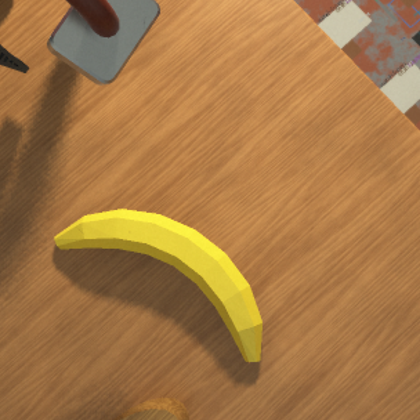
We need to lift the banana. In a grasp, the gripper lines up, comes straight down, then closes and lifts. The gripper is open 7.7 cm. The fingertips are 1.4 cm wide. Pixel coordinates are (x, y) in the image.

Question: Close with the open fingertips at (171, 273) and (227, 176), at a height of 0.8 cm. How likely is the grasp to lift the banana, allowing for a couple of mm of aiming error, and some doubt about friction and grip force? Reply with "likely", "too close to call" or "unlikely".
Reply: likely
